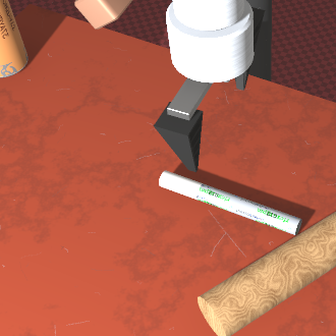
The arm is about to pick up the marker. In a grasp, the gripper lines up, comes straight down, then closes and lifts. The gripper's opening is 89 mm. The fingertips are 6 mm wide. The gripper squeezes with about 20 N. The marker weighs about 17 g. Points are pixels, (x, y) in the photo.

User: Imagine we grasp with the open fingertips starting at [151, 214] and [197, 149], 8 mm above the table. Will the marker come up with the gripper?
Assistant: Yes
